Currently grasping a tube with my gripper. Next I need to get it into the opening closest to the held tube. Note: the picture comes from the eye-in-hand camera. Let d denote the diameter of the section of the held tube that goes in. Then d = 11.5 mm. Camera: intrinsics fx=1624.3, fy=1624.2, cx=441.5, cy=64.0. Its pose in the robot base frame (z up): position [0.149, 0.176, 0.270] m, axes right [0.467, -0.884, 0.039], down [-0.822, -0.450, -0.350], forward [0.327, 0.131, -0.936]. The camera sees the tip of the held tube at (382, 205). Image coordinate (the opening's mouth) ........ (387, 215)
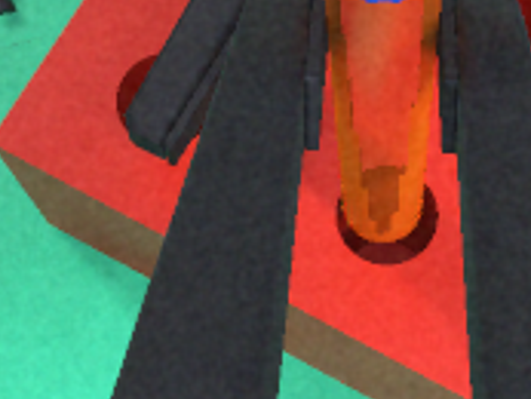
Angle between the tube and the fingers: 46°

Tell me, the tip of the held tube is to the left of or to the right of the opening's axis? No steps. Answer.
Left

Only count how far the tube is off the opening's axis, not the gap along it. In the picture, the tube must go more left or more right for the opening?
More right
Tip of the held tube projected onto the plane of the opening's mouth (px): (382, 205)

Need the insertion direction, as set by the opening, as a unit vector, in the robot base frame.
[0.00, 0.00, -1.00]

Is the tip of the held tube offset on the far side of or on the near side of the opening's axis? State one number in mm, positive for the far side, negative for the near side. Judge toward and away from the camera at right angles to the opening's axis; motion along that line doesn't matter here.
1.4

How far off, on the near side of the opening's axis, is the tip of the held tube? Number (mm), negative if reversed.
-1.4

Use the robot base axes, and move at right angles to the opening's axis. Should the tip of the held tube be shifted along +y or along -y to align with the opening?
-y

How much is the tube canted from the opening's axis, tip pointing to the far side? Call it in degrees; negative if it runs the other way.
0
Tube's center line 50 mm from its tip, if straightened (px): (384, 87)
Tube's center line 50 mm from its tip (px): (382, 87)

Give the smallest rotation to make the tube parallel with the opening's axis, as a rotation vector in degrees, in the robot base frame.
[0, 0, 0]
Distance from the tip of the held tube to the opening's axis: 1.5 mm
